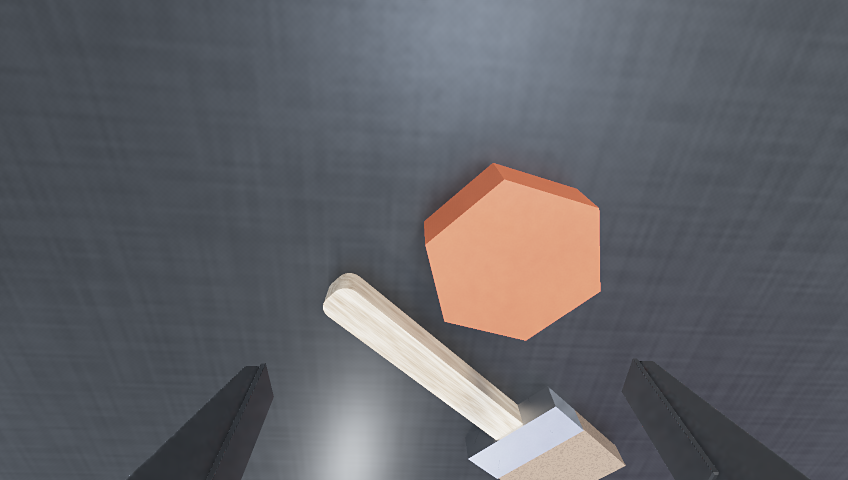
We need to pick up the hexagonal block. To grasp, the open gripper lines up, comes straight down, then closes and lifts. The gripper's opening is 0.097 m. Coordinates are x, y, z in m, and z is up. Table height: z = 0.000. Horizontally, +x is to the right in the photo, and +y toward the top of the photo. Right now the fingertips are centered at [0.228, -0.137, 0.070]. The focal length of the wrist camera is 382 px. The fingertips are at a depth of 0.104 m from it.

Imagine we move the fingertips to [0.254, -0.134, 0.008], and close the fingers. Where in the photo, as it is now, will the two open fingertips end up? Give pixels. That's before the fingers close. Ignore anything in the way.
[381, 256] and [613, 254]

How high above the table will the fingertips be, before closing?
0.008 m

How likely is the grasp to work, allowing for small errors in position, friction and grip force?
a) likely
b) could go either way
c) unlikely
a
